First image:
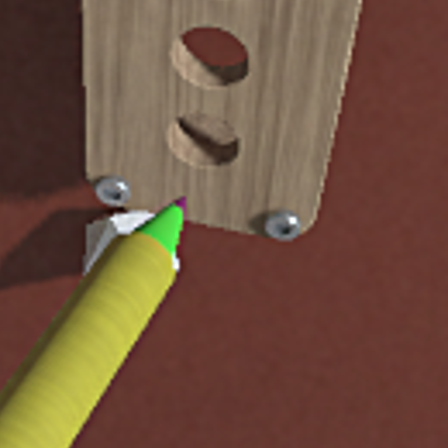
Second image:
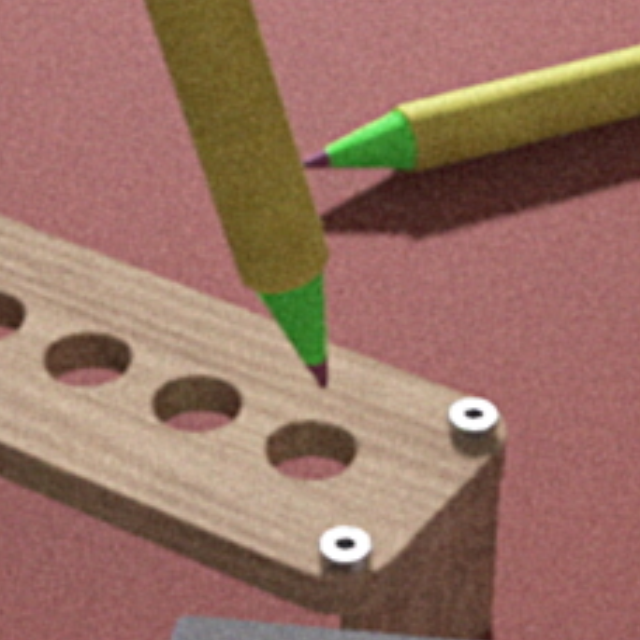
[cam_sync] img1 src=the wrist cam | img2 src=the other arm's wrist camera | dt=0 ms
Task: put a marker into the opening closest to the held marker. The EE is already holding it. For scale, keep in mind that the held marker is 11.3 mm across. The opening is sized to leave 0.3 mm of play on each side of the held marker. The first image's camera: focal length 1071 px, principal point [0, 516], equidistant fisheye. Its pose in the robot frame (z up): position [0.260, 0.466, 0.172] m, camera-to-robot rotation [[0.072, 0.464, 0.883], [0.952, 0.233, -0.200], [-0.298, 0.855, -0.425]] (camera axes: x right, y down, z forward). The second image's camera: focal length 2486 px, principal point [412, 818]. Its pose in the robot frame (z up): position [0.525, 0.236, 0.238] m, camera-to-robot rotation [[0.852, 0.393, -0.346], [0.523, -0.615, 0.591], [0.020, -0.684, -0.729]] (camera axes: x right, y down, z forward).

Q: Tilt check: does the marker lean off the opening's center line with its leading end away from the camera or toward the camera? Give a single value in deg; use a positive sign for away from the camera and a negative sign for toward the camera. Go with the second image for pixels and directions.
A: 2
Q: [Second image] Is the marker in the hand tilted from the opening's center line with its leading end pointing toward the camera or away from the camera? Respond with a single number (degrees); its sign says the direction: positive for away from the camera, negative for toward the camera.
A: 2
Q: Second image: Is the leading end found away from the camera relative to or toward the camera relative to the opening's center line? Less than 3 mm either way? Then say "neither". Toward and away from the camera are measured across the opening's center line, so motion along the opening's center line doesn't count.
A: neither
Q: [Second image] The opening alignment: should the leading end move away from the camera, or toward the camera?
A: Away
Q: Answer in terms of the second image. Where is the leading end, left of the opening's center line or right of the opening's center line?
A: Right
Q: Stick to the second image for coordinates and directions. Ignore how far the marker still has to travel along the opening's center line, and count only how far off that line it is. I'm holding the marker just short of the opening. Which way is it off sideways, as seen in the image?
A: Right.
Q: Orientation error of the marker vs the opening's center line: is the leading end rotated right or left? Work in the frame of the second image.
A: Right
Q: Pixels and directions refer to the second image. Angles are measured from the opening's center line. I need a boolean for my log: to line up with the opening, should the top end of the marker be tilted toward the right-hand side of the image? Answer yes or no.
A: yes
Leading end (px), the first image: [183, 198]
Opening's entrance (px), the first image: [203, 141]
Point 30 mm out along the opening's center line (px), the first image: [166, 269]
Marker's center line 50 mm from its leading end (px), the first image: [53, 391]
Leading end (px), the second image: [324, 385]
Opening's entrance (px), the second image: [311, 449]
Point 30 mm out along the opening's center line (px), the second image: [308, 254]
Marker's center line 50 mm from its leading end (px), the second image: [211, 42]
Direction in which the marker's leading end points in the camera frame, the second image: [0.22, 0.63, 0.74]
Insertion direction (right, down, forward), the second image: [-0.02, 0.68, 0.73]
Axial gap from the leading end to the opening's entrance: 0.012 m
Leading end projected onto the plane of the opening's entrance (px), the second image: [324, 460]
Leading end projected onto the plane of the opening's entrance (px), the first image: [197, 151]
